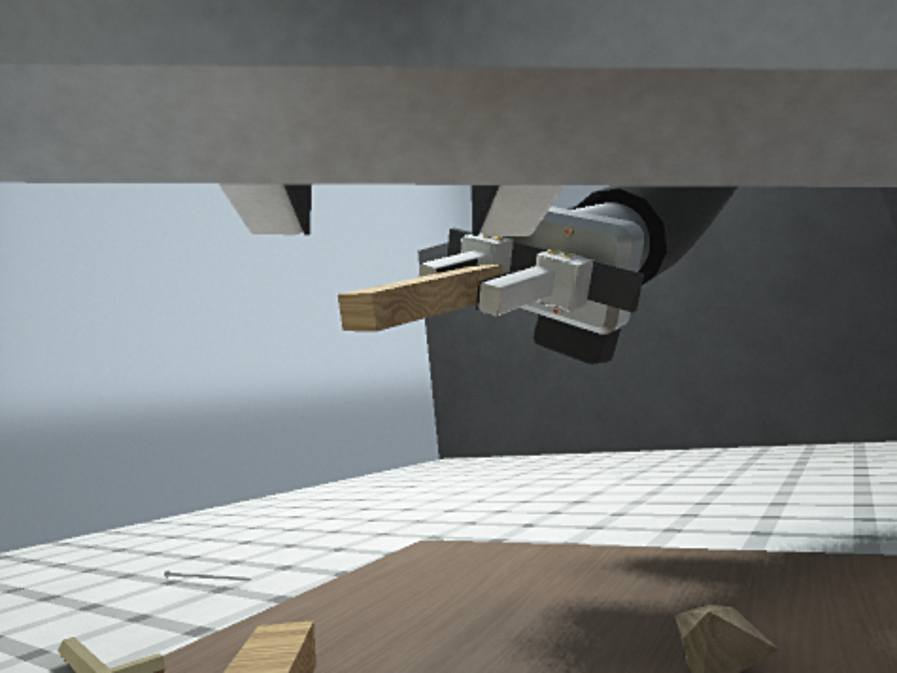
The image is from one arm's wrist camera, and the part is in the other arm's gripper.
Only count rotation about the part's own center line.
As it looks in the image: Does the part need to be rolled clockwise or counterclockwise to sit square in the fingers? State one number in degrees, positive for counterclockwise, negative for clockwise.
-17
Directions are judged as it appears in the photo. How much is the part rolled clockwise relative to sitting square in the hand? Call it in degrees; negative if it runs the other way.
-17
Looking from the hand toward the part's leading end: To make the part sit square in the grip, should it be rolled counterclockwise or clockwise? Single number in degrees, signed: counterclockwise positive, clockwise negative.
17
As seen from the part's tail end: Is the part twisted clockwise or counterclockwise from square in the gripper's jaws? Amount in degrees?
Clockwise, 17°
